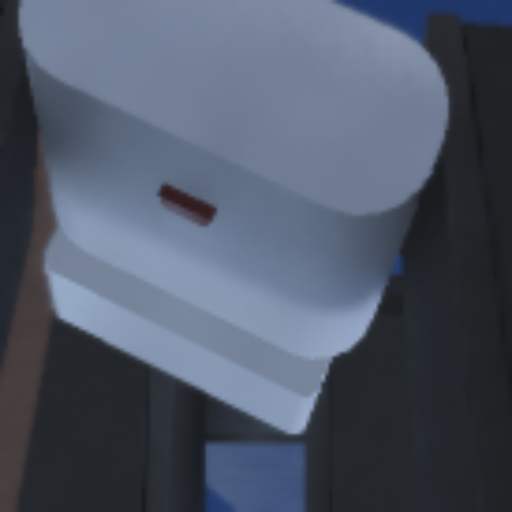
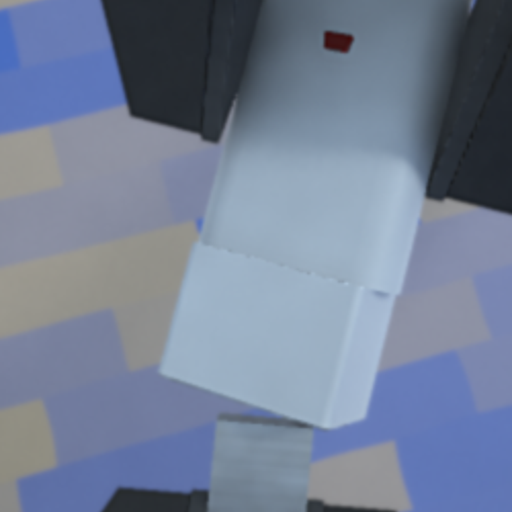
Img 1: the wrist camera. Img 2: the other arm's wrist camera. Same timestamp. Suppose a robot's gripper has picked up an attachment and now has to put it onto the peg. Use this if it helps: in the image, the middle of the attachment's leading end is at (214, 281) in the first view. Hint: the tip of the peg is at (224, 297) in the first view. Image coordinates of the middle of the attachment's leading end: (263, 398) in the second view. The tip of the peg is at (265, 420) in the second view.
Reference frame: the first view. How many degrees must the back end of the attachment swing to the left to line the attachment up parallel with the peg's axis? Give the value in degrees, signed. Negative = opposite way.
9

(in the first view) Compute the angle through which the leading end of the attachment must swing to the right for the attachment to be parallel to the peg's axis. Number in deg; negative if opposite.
9

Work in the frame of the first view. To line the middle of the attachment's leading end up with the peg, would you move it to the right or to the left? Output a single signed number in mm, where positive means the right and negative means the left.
0.5

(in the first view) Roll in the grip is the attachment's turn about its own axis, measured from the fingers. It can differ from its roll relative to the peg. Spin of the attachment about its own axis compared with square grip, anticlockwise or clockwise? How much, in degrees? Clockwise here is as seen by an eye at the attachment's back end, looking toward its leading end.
Clockwise, 20°
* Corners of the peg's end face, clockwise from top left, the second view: (219, 412), (312, 420), (313, 428), (216, 420)

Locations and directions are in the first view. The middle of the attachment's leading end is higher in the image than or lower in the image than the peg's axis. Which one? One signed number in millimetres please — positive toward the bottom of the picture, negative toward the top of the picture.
-0.6

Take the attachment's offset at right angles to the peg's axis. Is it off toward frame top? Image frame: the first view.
Yes
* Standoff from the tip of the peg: 2.1 mm
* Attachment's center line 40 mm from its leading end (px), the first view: (228, 97)
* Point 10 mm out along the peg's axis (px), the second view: (275, 321)
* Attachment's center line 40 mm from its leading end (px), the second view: (359, 24)

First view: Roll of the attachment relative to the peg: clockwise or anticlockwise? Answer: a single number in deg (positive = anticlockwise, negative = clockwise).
-22
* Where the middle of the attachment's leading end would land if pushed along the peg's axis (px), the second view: (261, 418)
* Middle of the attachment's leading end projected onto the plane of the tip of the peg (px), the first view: (218, 287)

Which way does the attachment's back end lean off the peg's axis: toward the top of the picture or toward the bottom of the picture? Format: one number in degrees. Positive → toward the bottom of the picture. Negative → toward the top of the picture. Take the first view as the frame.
-1
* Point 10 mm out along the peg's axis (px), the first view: (203, 266)

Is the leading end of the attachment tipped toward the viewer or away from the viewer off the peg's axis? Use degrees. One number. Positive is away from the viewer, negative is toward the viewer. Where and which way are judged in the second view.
-1
